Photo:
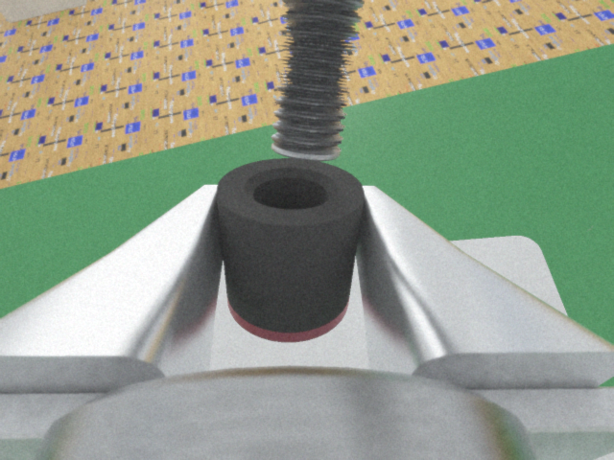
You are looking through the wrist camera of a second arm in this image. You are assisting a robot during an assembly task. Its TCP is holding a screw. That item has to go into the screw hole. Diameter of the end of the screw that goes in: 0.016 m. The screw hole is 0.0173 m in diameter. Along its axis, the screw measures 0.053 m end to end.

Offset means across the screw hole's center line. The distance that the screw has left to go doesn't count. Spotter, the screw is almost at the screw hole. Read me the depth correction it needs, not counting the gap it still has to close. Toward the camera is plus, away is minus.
+2.1 mm
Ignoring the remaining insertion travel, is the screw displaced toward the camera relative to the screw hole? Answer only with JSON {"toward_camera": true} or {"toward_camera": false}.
{"toward_camera": false}
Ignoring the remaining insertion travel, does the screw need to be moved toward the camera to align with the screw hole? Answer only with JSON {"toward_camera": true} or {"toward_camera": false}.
{"toward_camera": true}
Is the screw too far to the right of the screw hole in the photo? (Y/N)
Y
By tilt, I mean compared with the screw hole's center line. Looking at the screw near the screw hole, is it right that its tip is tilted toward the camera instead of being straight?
Yes
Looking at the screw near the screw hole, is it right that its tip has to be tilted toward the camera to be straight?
No
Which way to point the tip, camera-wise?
Away from the camera.
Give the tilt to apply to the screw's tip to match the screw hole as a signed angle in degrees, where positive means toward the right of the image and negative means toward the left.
+4°
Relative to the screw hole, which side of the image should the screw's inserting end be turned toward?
Right
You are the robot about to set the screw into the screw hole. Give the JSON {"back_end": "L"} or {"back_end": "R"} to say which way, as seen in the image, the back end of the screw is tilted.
{"back_end": "R"}
